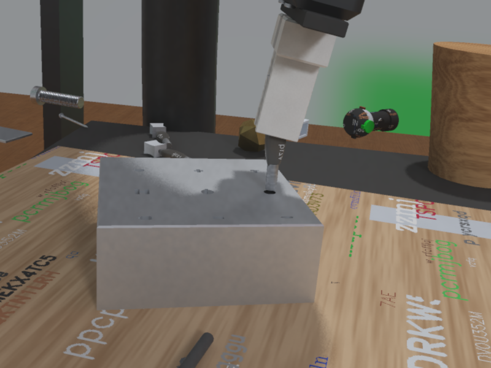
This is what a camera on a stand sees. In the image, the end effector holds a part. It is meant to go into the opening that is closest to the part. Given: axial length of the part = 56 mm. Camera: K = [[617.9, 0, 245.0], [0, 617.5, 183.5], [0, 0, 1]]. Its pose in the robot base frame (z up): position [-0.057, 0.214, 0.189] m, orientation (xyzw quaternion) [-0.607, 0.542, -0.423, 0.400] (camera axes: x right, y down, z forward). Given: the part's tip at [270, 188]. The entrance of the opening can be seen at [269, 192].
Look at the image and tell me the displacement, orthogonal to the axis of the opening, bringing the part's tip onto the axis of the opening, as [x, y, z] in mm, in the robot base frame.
[-1.9, 0.3, 0.0]
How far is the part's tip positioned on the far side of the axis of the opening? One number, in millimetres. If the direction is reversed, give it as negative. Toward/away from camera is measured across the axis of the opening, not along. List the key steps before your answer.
Tip at [270, 188], opening at [269, 192]
Gap along the axis ≈ 1.0 mm
Pushed straight in, it lands at [270, 190]
Its miss has a component of 1.3 px further from the camera
Scale that way ≈ 0.66 px/mm
Offset = 1.3 / 0.66 = 2.0 mm
Final answer: +2.0
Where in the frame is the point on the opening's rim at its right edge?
[275, 192]
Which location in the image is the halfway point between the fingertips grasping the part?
[275, 132]
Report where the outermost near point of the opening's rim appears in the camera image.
[269, 194]
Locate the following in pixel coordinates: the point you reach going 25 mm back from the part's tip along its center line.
[275, 141]
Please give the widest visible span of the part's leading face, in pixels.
11 px
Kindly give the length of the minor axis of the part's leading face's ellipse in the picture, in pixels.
4 px
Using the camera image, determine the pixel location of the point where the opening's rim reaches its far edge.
[269, 190]
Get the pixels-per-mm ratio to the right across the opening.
2.0
